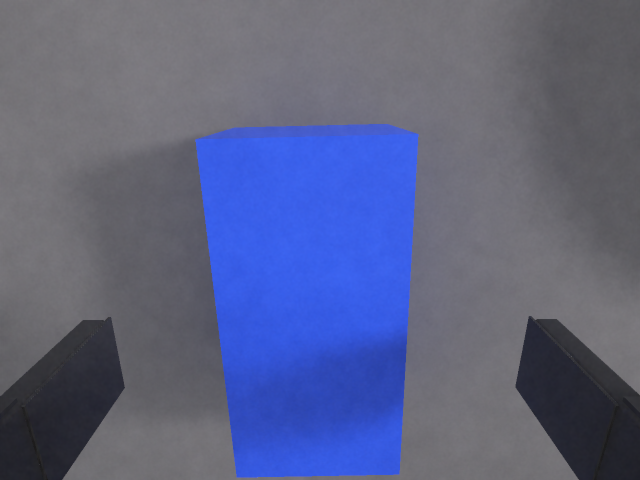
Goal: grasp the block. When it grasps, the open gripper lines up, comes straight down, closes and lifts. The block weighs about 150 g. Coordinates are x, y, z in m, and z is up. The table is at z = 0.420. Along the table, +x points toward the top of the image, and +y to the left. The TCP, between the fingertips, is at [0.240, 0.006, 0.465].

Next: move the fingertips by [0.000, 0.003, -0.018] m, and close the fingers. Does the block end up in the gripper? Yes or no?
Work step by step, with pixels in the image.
Open fingertips: [138, 313] and [478, 312]
Their height above the table: 0.027 m
Way in: clear.
The fingers overlap it by 0.012 m from their tips.
Width at the pads: 0.044 m
Once gripped, the pads press on it head-on.
Weight: about 150 g
Center of mass: [314, 295], 0.002 m horizontally from the middle of where it's gripped
The pads can hold that.
Answer: Yes

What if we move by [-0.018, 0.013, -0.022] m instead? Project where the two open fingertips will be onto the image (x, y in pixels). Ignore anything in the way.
[120, 361] and [432, 360]

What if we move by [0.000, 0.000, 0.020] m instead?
[67, 417] and [572, 416]
